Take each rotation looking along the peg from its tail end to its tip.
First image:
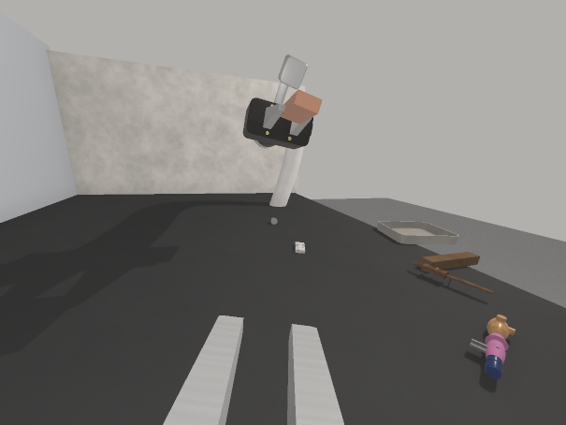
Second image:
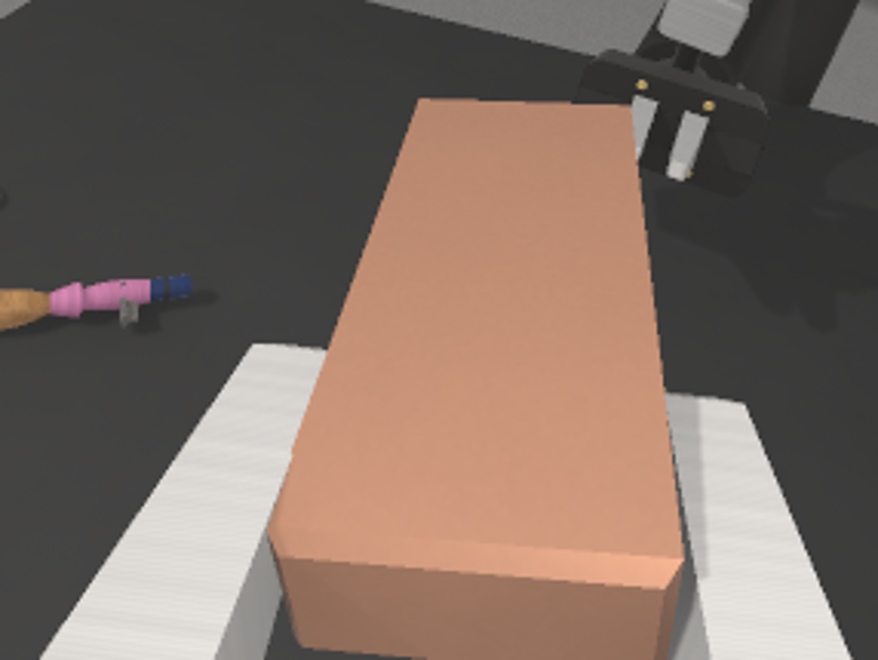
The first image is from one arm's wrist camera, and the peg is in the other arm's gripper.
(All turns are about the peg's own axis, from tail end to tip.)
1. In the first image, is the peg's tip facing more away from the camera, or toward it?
toward
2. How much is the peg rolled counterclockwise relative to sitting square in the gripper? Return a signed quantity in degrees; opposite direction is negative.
6
